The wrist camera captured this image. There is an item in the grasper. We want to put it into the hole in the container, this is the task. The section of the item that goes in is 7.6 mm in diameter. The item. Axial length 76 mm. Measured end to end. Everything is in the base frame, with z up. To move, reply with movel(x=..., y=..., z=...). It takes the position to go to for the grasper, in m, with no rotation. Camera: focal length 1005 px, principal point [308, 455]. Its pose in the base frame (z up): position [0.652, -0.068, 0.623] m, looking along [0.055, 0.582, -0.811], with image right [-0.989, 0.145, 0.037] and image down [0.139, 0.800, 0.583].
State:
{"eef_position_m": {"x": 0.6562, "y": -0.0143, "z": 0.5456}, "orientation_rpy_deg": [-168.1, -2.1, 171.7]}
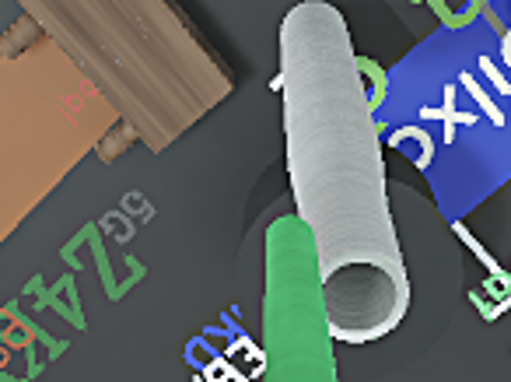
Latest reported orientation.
[-168.1, -2.1, 171.7]
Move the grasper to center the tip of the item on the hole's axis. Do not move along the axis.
movel(x=0.6486, y=0.0008, z=0.5456)
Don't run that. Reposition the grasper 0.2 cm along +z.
movel(x=0.6562, y=-0.0143, z=0.5476)
